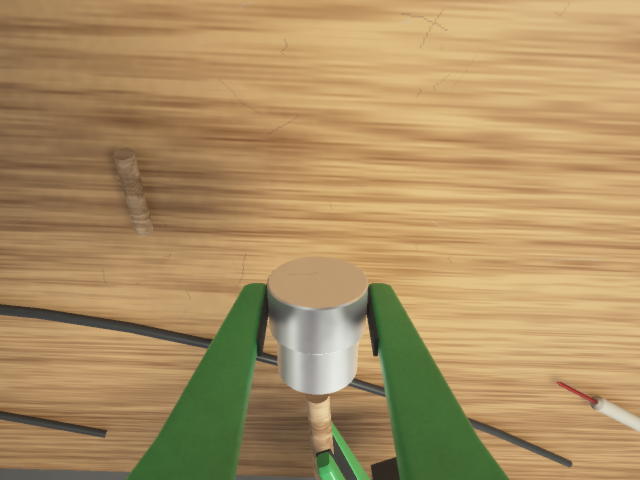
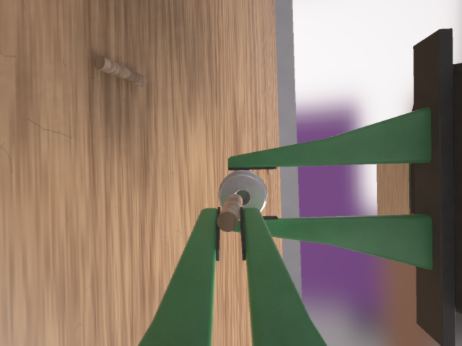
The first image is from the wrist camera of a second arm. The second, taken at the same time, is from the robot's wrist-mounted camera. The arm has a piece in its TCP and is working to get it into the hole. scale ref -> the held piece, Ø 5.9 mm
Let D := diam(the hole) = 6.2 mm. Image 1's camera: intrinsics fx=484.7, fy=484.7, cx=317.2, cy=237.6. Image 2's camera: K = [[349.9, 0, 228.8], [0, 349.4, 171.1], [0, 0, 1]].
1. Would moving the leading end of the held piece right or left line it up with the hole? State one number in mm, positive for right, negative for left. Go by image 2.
+3

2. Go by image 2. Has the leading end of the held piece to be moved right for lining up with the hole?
Yes

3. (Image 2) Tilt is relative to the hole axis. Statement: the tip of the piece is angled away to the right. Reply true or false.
true

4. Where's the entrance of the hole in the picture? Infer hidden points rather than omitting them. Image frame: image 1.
(317, 366)

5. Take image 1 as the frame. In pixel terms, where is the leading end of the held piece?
(317, 394)

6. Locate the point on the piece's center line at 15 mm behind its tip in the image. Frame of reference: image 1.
(321, 434)

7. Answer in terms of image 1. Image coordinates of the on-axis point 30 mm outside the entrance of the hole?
(317, 455)

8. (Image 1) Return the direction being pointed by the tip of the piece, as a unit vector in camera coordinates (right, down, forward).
[-0.07, -0.88, -0.48]

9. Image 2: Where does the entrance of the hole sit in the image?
(242, 197)

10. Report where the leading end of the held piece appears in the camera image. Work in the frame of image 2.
(234, 201)

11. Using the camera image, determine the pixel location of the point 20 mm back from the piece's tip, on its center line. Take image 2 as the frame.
(230, 213)

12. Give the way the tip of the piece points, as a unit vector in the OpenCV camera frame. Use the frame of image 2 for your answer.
[0.08, -0.10, 0.99]

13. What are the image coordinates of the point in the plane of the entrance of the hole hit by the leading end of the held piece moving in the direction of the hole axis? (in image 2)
(235, 198)

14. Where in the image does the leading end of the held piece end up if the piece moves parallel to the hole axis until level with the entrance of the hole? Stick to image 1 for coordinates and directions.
(317, 359)

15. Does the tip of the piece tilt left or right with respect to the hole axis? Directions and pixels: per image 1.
Left

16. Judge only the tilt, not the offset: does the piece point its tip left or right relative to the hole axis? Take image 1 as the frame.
Left

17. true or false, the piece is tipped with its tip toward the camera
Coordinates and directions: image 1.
true

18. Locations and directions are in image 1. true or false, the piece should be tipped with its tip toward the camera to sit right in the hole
false
